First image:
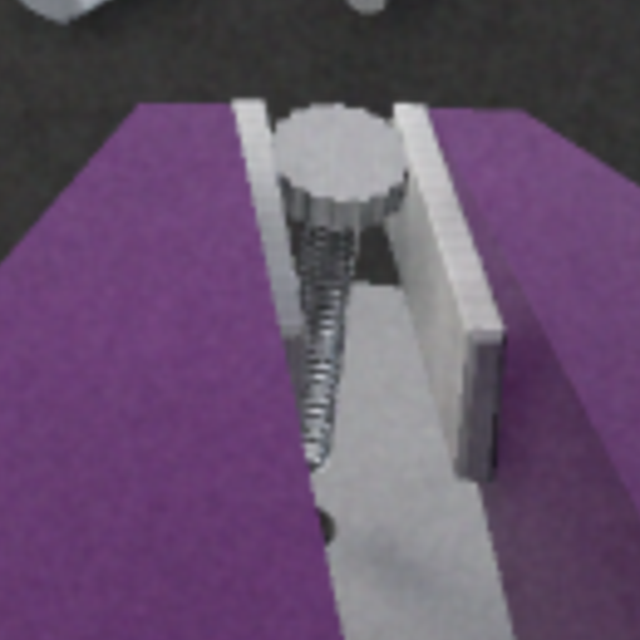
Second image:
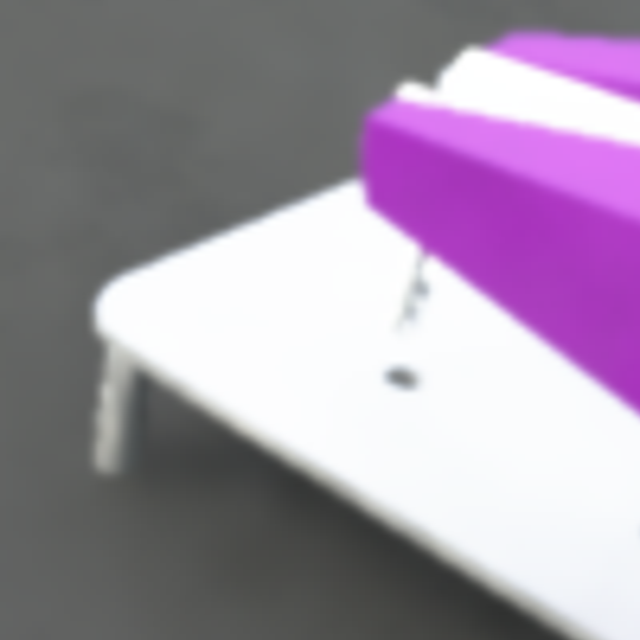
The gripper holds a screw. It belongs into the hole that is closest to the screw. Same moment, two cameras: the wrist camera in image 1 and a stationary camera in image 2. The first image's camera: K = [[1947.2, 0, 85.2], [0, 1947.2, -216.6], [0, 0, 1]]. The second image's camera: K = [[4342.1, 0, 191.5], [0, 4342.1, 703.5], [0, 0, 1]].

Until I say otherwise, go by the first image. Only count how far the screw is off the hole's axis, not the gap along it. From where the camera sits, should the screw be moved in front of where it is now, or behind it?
in front
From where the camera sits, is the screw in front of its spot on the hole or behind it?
behind
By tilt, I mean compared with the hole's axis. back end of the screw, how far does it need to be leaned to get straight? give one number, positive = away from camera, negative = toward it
+11°
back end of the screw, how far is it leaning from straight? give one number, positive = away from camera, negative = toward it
-11°
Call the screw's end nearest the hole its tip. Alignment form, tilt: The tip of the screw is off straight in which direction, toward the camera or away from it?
The tip is off straight by 11° away from the camera.
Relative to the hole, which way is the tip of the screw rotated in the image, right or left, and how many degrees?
Left, 2 degrees
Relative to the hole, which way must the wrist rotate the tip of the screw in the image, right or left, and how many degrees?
Right, 2 degrees
